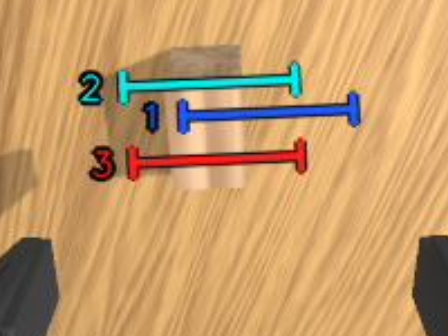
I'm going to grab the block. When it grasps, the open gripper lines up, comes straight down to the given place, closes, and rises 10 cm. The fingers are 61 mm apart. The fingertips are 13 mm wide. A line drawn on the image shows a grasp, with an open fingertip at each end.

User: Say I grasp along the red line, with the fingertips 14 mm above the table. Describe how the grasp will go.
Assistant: It's held firmly, and lifts cleanly.
